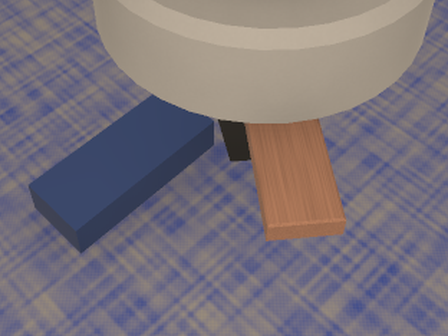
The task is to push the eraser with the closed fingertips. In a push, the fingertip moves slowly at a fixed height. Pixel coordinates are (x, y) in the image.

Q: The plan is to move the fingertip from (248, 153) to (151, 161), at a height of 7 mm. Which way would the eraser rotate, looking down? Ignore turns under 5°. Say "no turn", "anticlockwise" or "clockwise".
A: anticlockwise
